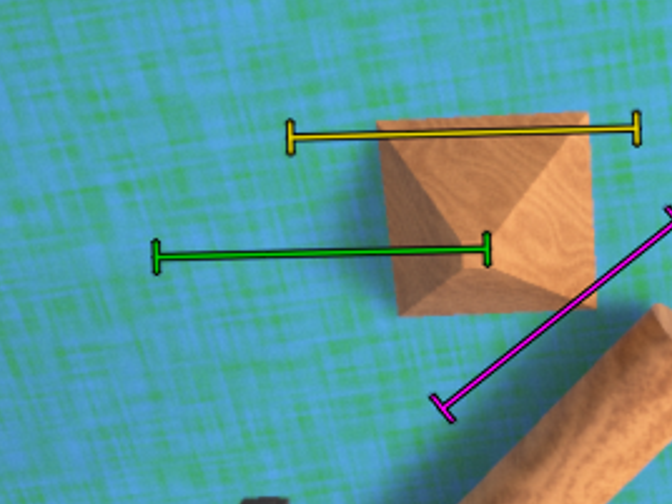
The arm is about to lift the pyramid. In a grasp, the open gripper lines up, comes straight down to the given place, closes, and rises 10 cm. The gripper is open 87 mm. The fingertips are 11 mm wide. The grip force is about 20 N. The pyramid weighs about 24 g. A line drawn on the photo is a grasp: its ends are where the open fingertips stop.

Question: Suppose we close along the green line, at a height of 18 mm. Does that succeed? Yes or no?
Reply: No
